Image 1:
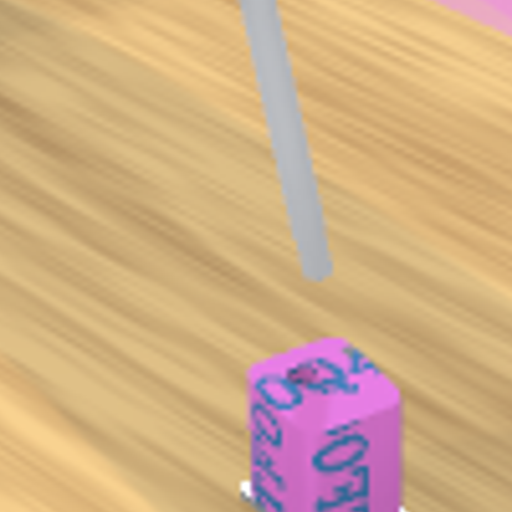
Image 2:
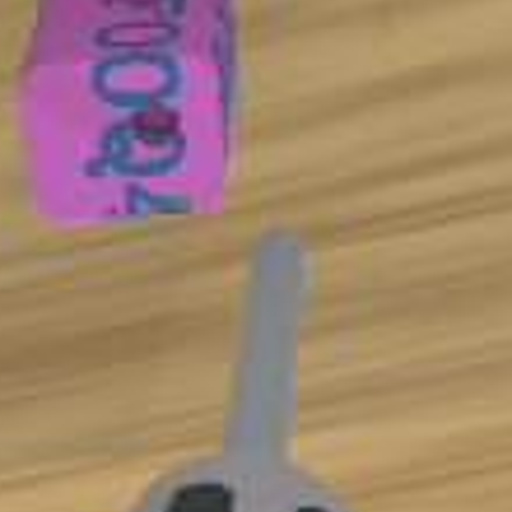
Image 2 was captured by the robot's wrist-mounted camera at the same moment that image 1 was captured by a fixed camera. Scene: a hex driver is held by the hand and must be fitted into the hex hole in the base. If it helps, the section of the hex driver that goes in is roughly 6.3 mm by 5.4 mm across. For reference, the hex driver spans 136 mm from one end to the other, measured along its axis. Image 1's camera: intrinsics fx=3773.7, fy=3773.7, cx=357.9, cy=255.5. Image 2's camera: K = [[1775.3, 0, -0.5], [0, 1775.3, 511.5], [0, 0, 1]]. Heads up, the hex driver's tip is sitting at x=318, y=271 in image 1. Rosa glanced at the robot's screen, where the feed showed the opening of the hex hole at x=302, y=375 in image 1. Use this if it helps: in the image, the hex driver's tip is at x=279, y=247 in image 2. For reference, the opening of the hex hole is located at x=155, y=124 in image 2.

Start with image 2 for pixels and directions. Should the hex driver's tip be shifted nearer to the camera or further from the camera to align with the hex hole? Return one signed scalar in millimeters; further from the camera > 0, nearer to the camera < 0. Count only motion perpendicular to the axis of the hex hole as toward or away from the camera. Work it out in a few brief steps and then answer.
Image 2: leading end at x=279, y=247, hex hole at x=155, y=124
Image 1: leading end at x=318, y=271, hex hole at x=302, y=375
Let g be the gap along the axis, d the offset away from image 2's camera, and s the offset to the right in image 2
s ≈ 15.9 mm
In image 2 it looks 12.3 mm out along the axis: 0.47 g + 0.88 d - 0.07 s = 12.3
In image 1 it looks 18.9 mm out along the axis: 0.8 g + 0.23 d + 0.55 s = 18.9
Solving: g = 9.8 mm, d = 10.0 mm
So: -10.0
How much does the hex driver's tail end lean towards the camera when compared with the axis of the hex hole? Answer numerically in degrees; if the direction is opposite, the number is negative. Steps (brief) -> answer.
If it were straight, the hex driver would be seen about 31° from end-on
It's seen about 21° from end-on
Its tail end leans 31 - 21 = 10° nearer to the camera, so its leading end points further from the camera
So: 10
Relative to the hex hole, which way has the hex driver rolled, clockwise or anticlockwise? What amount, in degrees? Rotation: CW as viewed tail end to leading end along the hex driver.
Anticlockwise, 5°
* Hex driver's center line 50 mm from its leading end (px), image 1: x=271, y=60
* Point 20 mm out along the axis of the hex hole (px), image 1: x=300, y=285
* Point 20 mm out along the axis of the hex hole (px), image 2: x=143, y=209
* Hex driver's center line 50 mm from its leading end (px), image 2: x=255, y=435
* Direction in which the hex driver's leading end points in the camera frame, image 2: [0.18, -0.48, 0.86]
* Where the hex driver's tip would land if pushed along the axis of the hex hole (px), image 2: x=280, y=205
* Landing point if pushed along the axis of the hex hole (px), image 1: x=319, y=315
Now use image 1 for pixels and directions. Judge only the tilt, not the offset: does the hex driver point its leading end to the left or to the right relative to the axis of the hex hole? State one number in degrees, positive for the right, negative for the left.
9
